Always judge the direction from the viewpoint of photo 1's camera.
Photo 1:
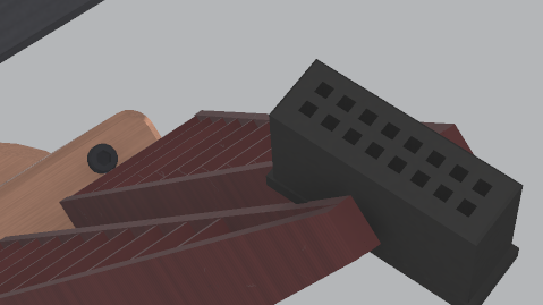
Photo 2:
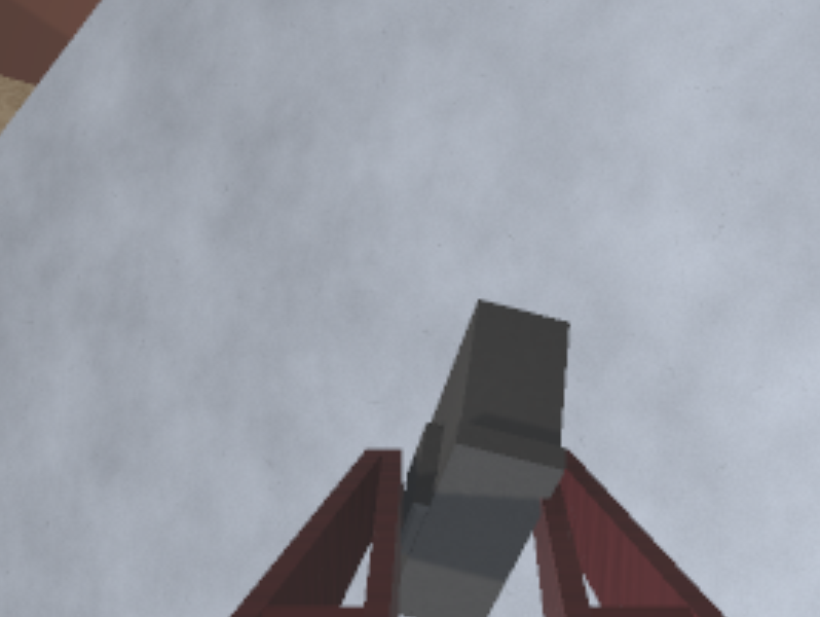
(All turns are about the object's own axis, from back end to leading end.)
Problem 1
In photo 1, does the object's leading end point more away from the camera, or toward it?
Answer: Toward
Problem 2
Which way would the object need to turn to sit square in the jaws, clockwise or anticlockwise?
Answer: Clockwise
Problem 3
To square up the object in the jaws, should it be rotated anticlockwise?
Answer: No
